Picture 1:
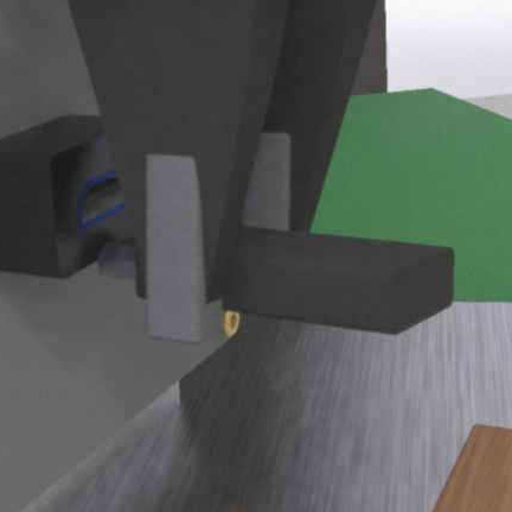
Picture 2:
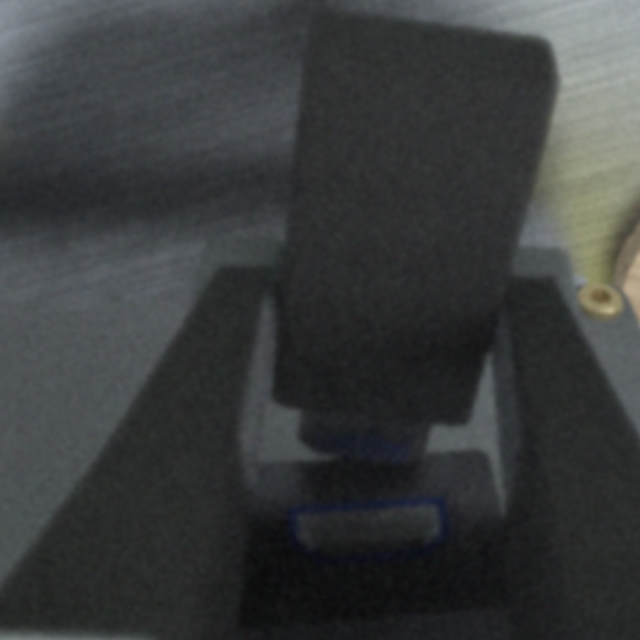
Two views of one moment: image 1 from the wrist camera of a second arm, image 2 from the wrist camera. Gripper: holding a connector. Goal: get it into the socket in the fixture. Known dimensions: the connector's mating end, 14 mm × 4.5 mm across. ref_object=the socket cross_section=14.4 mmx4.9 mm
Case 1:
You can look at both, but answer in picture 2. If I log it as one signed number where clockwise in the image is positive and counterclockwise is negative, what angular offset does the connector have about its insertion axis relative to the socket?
7.5°

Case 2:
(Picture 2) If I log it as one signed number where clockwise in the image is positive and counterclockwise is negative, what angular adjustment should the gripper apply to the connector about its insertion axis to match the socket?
-7.5°

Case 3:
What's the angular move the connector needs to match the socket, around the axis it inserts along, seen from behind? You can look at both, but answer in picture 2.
7.5 degrees counterclockwise

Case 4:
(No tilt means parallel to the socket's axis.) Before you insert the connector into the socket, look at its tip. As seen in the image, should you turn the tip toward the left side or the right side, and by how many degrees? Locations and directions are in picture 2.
The right side, 6.0 degrees

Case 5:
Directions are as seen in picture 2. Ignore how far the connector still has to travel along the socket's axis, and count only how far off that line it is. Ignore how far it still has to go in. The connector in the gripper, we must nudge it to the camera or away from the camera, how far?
To the camera, 9.0 mm.

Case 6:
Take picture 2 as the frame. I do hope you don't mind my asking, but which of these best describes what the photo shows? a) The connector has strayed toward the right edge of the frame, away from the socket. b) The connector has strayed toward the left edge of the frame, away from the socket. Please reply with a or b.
b

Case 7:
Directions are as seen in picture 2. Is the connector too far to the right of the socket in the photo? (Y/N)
N

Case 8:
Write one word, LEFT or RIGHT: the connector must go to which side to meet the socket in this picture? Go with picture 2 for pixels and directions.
RIGHT
